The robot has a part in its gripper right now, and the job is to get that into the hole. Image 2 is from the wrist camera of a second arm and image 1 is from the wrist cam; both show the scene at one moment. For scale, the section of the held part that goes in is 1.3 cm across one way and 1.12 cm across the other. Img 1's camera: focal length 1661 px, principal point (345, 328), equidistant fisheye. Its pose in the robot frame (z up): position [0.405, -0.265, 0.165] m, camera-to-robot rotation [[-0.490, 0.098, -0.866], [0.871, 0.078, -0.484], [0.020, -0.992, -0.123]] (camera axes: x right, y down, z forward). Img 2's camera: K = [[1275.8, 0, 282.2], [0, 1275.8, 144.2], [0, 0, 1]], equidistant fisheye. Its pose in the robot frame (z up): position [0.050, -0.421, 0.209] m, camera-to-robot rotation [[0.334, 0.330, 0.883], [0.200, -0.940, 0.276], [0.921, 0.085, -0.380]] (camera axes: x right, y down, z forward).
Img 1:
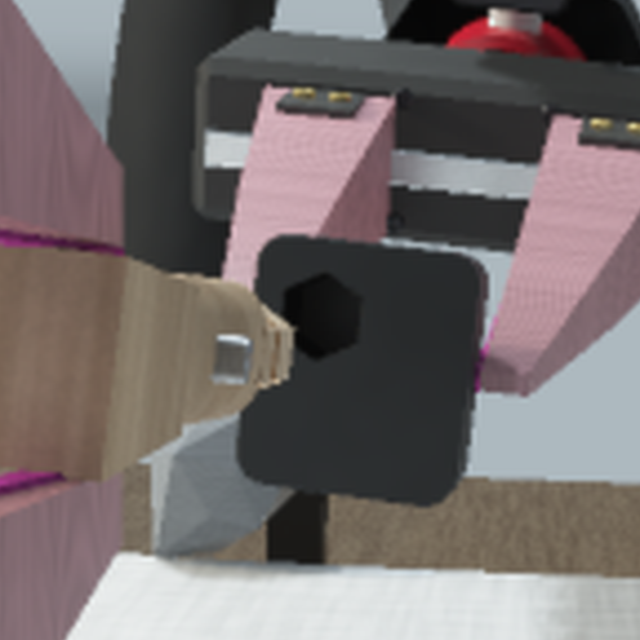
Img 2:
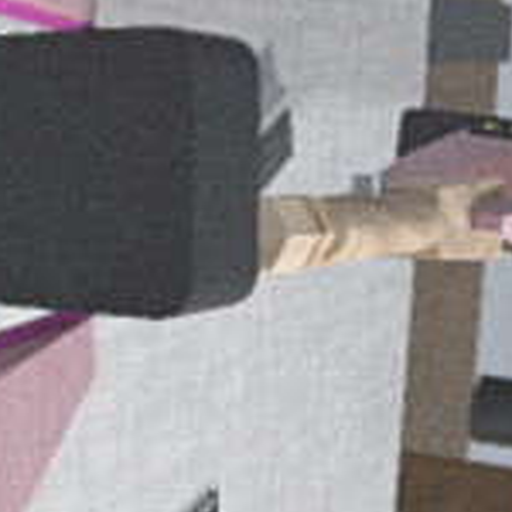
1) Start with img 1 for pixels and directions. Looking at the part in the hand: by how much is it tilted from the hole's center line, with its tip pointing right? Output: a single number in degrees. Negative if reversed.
0

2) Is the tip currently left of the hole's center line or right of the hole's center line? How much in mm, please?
Left, 4.1 mm

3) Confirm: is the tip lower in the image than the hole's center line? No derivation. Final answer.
Yes

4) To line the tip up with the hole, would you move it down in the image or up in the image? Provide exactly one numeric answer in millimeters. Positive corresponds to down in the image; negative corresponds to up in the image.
-3.5

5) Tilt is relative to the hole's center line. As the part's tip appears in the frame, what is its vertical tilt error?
Tip tilted down
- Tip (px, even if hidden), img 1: (251, 348)
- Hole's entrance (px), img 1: (320, 316)
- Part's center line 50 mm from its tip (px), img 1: (138, 352)
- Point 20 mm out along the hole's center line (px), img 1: (293, 320)
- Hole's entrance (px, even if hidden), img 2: (178, 219)
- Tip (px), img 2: (253, 235)
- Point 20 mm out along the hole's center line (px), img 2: (253, 213)
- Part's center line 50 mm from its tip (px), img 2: (392, 223)
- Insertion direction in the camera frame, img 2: [-0.46, -0.01, -0.89]
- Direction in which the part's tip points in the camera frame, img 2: [-0.49, -0.02, -0.87]
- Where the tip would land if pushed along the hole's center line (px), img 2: (152, 246)
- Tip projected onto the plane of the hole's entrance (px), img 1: (293, 339)

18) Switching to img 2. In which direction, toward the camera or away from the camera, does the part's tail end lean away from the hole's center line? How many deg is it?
Toward, 2°

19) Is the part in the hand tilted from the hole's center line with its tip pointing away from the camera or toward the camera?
Away
